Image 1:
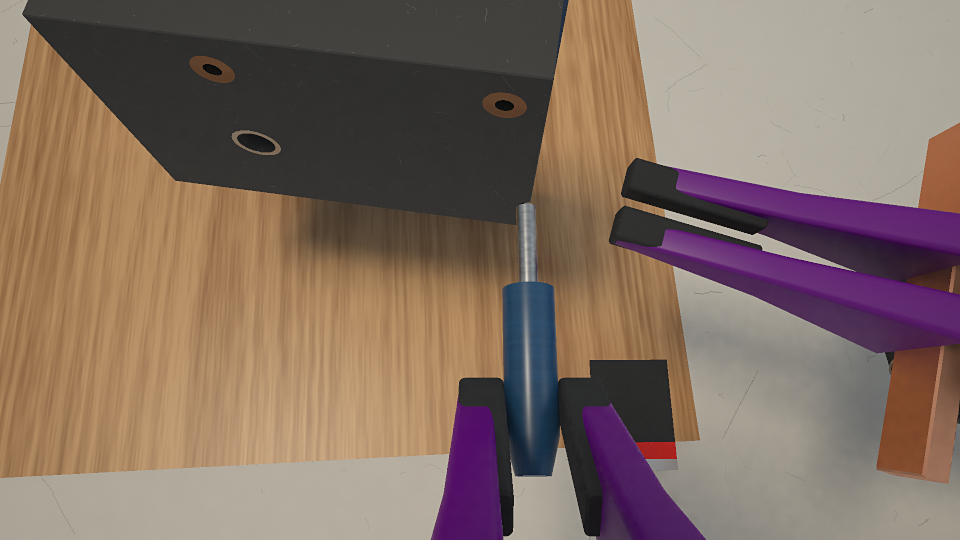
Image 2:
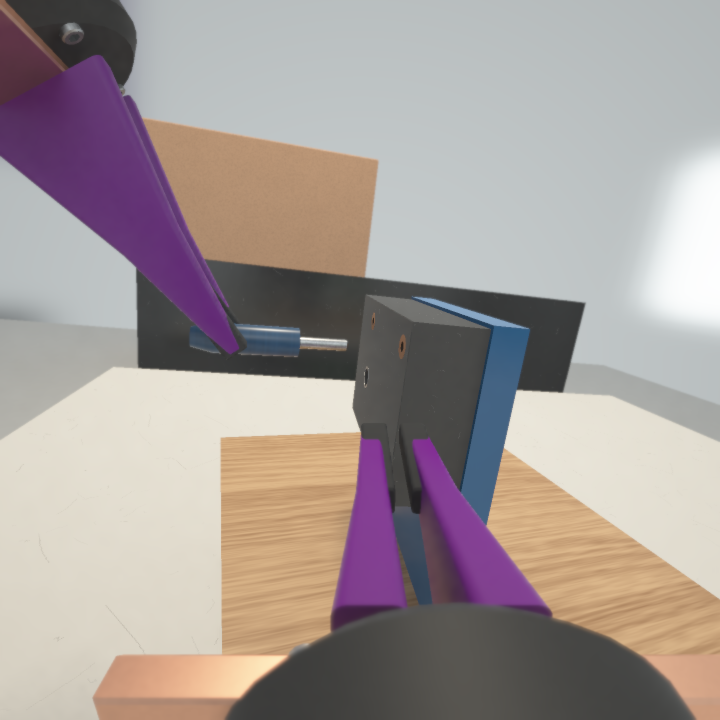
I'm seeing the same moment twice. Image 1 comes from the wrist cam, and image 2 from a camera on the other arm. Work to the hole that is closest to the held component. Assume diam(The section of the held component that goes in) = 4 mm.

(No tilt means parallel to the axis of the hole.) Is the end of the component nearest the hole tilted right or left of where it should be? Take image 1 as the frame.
left
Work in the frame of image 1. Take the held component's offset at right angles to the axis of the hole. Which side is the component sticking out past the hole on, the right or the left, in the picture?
right
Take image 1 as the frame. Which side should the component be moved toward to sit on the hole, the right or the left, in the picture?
left
